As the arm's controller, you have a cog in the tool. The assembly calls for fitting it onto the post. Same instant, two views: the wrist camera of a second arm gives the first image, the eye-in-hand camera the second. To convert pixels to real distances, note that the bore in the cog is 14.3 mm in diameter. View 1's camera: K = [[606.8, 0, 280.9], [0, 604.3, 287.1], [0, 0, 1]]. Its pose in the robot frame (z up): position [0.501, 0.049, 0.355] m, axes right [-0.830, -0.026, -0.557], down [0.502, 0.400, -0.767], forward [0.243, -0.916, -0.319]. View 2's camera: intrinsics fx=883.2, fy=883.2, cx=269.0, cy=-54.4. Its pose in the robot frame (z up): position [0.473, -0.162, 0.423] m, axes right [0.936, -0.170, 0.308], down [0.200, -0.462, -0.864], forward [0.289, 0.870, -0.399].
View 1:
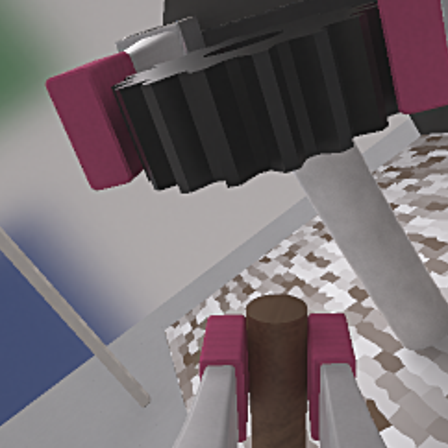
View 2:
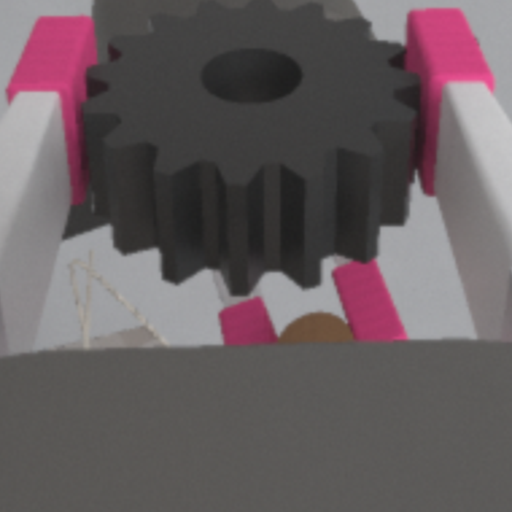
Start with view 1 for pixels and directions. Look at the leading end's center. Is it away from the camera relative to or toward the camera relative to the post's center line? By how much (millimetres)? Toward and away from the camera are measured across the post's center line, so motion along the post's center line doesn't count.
toward, 2.1 mm
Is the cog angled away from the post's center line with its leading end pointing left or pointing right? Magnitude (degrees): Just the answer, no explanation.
right, 15 deg
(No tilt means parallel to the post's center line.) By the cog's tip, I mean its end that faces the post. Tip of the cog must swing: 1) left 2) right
1
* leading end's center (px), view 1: (271, 140)
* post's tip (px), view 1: (276, 307)
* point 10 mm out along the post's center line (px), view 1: (275, 265)
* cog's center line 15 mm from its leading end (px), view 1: (247, 56)
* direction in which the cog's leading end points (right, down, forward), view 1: [0.28, 0.86, 0.44]
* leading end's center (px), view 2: (253, 173)
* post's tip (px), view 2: (313, 345)
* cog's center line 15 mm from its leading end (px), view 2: (251, 87)
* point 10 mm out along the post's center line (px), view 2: (298, 304)
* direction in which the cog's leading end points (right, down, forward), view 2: [0.01, 0.91, 0.41]
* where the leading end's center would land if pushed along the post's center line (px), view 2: (312, 334)
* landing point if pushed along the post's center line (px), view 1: (275, 312)
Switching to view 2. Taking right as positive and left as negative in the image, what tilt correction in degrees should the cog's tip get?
15°
